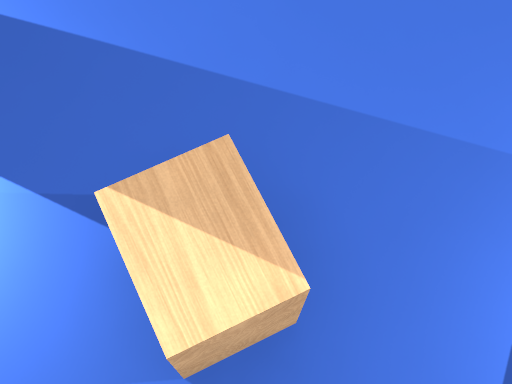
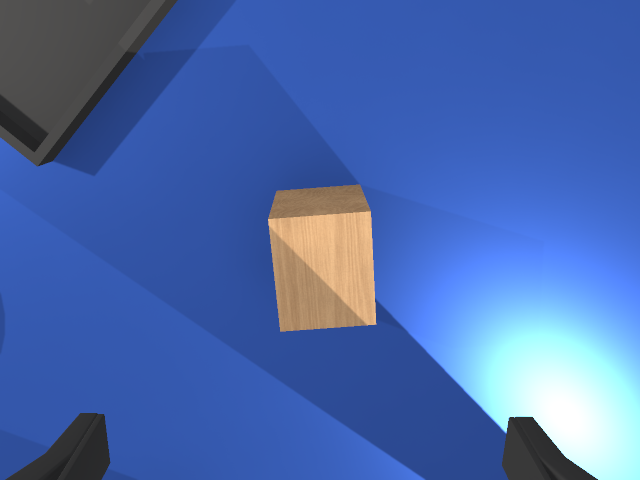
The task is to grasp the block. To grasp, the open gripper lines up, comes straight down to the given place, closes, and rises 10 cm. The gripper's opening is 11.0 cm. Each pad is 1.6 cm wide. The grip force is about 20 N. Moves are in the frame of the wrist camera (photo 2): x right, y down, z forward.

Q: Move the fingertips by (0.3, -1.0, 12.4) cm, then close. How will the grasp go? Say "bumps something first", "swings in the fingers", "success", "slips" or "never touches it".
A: slips

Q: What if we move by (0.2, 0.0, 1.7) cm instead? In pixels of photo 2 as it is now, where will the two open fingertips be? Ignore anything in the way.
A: (135, 417) and (491, 420)

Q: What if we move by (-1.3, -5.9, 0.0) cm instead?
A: (60, 224) and (458, 230)

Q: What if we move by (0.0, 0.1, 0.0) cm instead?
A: (108, 441) and (504, 444)
